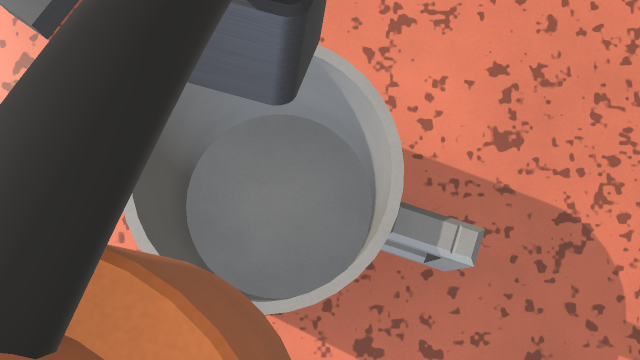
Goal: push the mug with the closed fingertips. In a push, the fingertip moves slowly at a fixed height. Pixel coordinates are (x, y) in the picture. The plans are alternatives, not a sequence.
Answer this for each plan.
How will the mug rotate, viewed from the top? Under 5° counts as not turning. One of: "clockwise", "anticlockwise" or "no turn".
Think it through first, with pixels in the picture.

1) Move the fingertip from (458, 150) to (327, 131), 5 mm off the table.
Center of mass: (289, 198)
Looking along the push, its line passes 34 mm right of the center of mass.
Pushing on the right turns it counterclockwise.
Answer: anticlockwise

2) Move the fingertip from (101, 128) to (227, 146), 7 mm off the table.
Center of mass: (289, 198)
Looking along the push, its line passes 21 mm left of the center of mass.
Pushing on the left turns it clockwise.
Answer: clockwise

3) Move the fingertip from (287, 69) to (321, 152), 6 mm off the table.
Center of mass: (289, 198)
Looking along the push, its line passes 19 mm left of the center of mass.
Pushing on the left turns it clockwise.
Answer: clockwise
